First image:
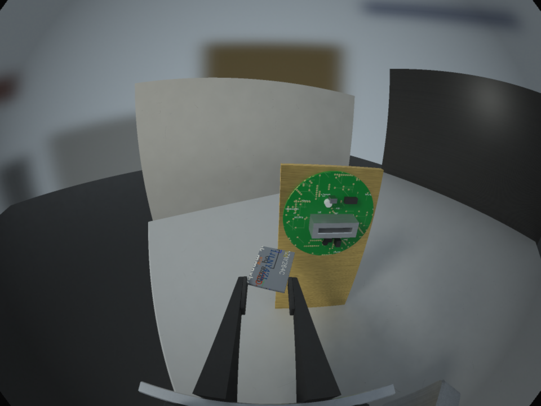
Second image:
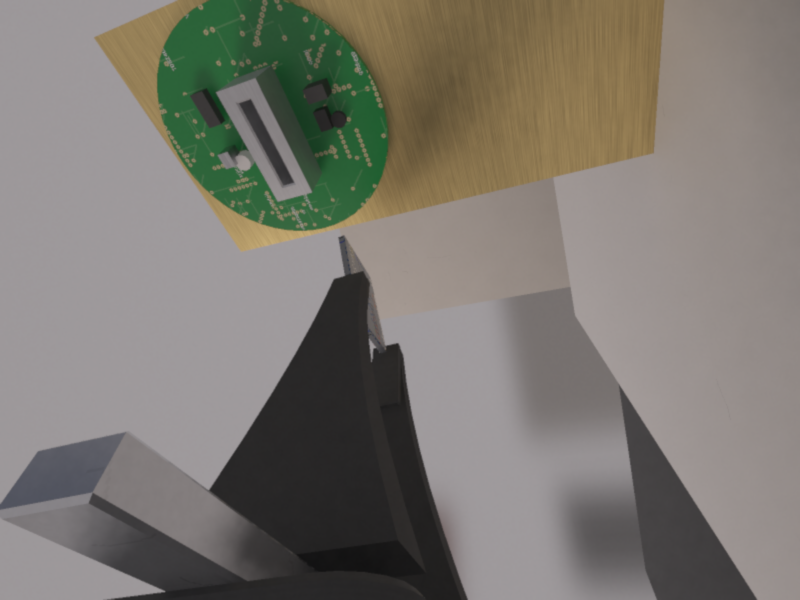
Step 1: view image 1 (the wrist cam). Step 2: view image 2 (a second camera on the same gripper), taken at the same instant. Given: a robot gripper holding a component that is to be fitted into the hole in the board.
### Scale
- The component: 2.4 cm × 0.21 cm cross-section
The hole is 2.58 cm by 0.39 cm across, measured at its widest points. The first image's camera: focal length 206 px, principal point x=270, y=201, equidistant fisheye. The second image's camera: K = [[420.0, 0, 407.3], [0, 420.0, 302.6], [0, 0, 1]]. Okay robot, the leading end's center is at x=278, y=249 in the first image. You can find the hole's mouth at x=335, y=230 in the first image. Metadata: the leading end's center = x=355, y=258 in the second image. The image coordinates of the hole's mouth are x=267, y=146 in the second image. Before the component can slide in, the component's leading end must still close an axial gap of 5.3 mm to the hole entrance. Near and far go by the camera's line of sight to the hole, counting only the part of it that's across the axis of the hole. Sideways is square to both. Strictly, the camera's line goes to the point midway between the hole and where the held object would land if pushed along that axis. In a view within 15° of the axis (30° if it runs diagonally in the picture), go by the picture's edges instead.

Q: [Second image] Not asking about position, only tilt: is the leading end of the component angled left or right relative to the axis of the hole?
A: left
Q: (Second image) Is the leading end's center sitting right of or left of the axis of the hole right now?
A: right
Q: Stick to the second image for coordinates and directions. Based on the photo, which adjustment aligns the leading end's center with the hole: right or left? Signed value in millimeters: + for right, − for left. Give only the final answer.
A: -39.0
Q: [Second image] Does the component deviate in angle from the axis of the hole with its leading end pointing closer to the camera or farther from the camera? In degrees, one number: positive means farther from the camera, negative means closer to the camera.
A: -1
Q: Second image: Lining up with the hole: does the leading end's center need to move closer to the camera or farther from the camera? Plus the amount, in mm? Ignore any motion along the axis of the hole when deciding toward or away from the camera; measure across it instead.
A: closer, 18.8 mm
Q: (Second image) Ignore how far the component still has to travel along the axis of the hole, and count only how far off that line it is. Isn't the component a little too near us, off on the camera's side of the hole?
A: No
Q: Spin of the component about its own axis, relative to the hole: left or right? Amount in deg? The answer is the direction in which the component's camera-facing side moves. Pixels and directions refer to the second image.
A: 0 degrees
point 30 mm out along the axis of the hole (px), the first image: x=348, y=257
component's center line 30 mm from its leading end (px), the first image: x=266, y=285
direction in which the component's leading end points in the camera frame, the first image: [0.27, -0.58, 0.77]
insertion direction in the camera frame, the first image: [0.00, -0.41, 0.91]
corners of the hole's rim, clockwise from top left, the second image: x=238, y=103, x=250, y=99, x=293, y=183, x=282, y=186
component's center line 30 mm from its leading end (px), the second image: x=369, y=330
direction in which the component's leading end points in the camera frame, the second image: [-0.21, -0.79, 0.58]
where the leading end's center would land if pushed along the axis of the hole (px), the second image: x=358, y=249
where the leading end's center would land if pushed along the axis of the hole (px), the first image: x=277, y=245
